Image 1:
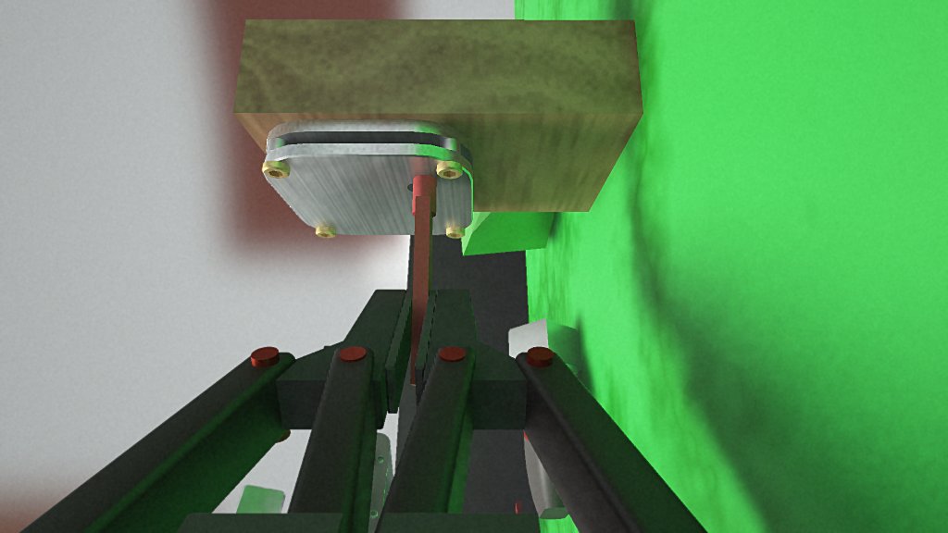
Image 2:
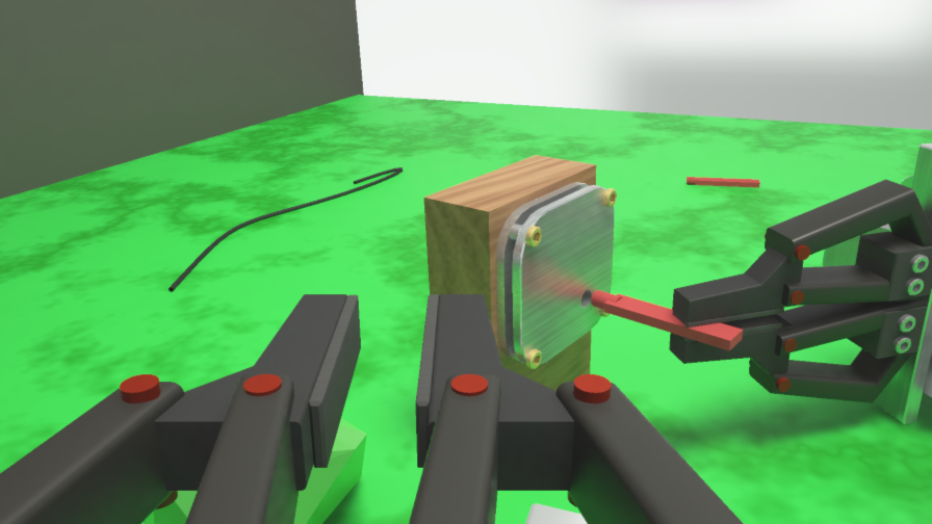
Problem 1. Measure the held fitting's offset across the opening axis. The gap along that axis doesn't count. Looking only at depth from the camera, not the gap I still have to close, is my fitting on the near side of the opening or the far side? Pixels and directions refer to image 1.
It's on the near side.
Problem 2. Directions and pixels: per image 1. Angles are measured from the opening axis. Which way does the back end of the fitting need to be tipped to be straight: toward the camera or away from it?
The back end needs to be tipped toward the camera.
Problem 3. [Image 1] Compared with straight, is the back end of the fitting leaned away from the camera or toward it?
Away from the camera
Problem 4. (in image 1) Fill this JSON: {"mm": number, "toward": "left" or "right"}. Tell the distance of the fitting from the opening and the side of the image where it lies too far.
{"mm": 1.3, "toward": "right"}
